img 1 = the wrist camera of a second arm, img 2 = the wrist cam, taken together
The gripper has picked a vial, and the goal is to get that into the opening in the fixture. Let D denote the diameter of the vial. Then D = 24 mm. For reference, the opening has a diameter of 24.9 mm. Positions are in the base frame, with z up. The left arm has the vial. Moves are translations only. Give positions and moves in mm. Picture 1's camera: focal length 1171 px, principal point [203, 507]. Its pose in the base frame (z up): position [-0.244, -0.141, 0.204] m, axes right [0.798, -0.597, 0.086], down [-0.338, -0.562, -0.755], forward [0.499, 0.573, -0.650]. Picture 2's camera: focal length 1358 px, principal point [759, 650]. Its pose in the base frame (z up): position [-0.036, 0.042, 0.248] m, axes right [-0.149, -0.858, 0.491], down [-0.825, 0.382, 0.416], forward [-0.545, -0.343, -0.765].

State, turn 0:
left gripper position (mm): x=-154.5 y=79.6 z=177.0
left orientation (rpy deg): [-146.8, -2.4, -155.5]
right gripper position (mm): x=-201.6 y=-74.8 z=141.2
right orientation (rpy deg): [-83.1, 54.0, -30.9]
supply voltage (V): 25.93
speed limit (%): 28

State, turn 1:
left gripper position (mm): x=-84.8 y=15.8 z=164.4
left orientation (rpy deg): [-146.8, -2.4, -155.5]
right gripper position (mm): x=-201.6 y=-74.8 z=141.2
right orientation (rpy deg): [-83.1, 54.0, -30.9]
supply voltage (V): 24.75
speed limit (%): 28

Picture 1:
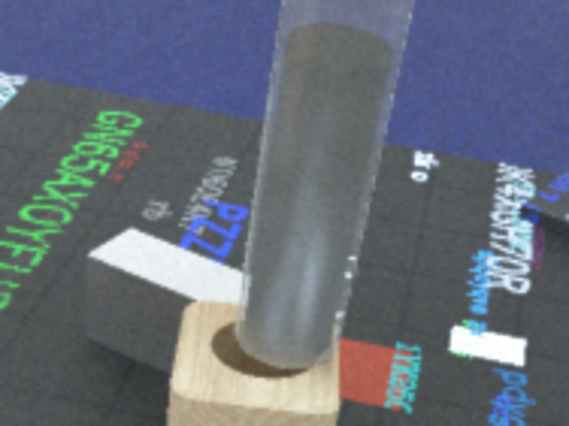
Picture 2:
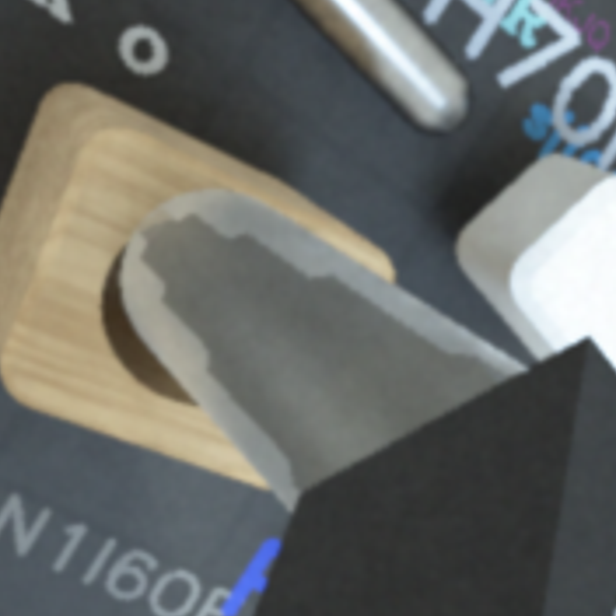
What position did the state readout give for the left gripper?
x=-84.8 y=15.8 z=164.4
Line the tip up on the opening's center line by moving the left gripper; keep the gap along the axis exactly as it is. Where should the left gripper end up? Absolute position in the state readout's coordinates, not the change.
x=-88.5 y=18.7 z=164.4
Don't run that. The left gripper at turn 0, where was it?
x=-154.5 y=79.6 z=177.0
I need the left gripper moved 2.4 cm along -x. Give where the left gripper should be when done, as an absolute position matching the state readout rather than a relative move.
x=-108.8 y=15.8 z=164.4
